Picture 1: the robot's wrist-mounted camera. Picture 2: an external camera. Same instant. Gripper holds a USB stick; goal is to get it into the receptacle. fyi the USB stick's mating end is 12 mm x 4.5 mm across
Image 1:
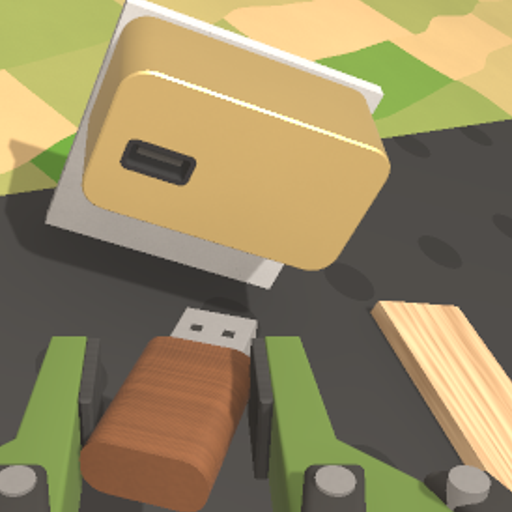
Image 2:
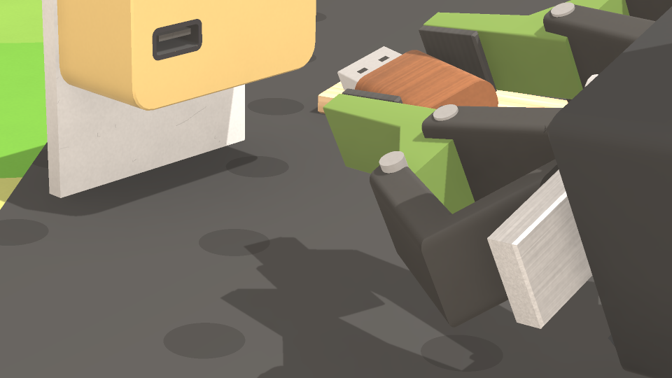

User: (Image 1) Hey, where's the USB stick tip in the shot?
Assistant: (221, 324)
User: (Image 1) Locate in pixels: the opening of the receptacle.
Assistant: (158, 162)
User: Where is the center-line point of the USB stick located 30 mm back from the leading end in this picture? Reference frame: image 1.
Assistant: (164, 435)
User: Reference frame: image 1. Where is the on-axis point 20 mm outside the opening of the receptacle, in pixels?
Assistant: (158, 220)
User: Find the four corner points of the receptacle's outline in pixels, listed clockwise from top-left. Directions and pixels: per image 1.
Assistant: (133, 143), (191, 162), (182, 181), (124, 163)
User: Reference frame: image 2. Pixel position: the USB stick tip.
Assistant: (363, 67)
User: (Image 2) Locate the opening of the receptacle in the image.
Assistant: (177, 39)
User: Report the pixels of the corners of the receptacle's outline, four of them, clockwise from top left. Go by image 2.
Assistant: (156, 33), (198, 23), (198, 45), (156, 55)
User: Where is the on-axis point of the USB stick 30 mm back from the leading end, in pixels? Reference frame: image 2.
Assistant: (435, 103)
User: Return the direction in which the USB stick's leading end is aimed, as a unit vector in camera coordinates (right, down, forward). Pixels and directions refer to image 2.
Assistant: [-0.45, -0.29, 0.84]
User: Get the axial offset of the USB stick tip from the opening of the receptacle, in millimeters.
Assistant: 46 mm
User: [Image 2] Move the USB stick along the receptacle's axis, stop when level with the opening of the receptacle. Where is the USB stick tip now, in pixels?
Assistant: (211, 25)
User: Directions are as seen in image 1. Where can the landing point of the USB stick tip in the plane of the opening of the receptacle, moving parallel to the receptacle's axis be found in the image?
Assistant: (207, 172)
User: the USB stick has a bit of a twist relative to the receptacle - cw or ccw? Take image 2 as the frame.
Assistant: ccw
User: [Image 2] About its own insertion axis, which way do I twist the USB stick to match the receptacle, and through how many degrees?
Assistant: Clockwise, through 21 degrees.
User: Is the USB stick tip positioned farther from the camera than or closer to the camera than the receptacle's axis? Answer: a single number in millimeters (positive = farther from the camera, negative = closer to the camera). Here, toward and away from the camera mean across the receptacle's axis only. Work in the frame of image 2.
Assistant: 9
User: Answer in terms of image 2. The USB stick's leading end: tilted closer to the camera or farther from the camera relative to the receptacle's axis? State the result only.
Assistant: Farther
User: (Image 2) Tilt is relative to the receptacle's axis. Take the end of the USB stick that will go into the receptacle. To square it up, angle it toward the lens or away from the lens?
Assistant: Toward the lens
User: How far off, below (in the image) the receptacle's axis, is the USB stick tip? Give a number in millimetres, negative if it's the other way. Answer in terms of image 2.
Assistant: -5
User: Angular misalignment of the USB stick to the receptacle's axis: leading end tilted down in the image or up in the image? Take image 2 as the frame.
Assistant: Up
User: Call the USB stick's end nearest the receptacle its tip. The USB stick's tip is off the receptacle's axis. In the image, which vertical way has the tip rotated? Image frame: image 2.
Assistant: Up
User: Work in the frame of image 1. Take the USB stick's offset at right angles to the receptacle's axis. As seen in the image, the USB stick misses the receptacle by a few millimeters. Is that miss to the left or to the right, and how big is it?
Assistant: To the right, 10 mm
